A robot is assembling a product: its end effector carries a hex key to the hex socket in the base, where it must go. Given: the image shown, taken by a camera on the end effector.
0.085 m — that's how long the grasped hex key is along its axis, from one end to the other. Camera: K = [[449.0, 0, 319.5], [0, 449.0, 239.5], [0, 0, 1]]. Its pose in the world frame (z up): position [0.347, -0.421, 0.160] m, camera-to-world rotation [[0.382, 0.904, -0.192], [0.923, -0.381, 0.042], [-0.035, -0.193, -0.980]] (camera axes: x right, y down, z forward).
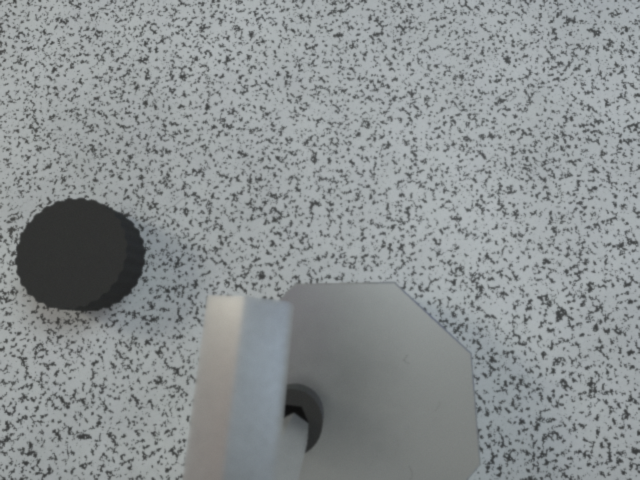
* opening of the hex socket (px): [290, 422]
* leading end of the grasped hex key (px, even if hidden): [292, 431]
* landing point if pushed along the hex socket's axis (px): [292, 430]
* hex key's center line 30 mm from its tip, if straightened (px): [278, 465]

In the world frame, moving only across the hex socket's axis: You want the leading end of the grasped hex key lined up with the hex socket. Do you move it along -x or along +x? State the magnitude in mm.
-x, 2 mm

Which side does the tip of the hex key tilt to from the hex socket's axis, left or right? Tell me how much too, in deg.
left, 0.5°

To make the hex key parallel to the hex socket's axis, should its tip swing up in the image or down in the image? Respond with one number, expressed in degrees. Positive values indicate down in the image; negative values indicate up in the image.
-1.2

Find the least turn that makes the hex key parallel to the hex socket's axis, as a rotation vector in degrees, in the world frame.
[1, 1, 0]

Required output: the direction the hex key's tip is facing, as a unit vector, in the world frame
[0.02, -0.02, -1.00]

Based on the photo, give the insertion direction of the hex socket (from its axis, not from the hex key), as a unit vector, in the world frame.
[0.00, 0.00, -1.00]

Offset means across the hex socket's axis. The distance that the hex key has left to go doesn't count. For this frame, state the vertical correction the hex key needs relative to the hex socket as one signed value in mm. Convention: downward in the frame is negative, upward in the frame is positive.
+2 mm
